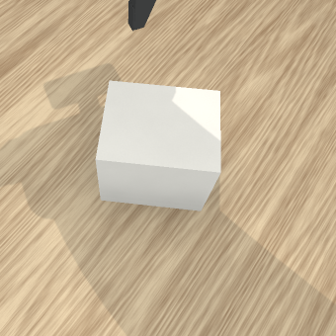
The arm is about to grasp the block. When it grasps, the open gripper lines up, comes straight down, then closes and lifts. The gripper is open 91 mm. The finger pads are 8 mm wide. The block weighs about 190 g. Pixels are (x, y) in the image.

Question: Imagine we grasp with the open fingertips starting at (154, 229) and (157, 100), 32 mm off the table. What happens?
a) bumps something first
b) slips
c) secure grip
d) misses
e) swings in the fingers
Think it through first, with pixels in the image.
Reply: Way in: clear.
The fingers overlap it by 24 mm from their tips.
Width at the pads: 55 mm
Once gripped, the pads press on it head-on.
Weight: about 190 g
Center of mass: (157, 148), 1 mm horizontally from the middle of where it's gripped
The pads can hold that.
Answer: c
